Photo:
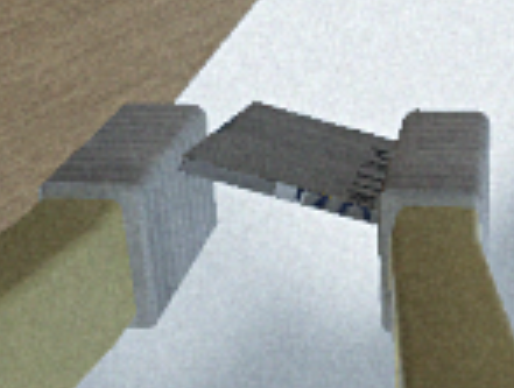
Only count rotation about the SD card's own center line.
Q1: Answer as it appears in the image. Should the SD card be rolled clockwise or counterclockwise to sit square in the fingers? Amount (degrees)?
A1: counterclockwise, 15.2 deg
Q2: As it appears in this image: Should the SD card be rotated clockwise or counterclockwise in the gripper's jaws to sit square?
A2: counterclockwise
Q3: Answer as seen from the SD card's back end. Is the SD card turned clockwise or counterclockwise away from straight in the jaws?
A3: clockwise
